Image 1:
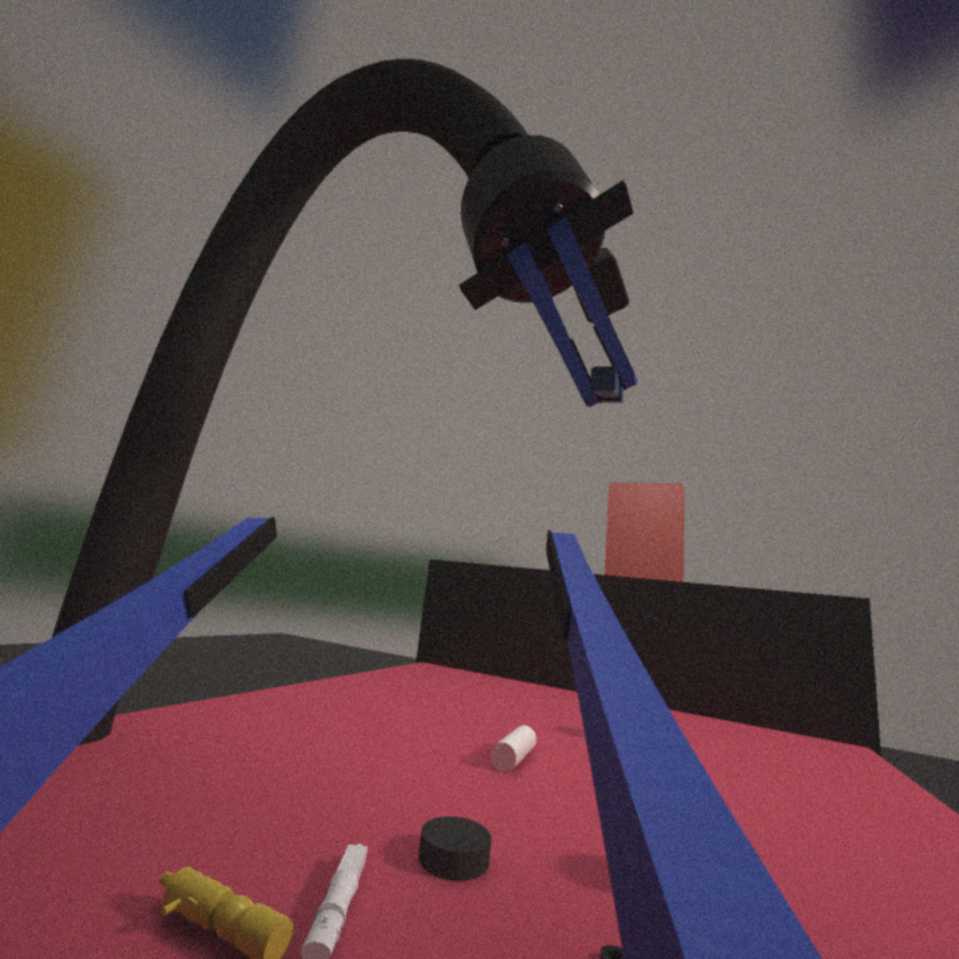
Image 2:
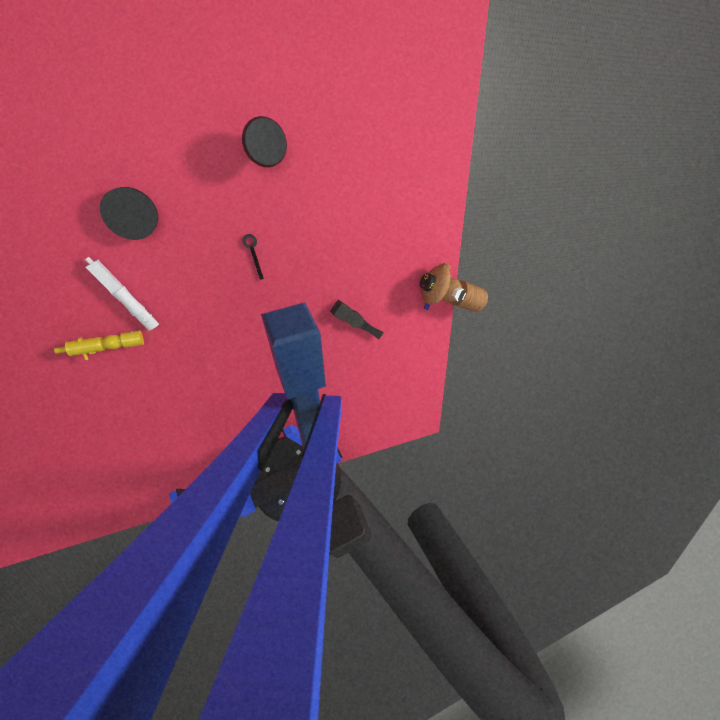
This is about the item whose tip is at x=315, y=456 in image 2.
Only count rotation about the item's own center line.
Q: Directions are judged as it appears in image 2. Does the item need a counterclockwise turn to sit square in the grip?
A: no
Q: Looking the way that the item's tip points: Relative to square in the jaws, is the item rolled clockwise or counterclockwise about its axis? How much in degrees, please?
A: counterclockwise, 27°
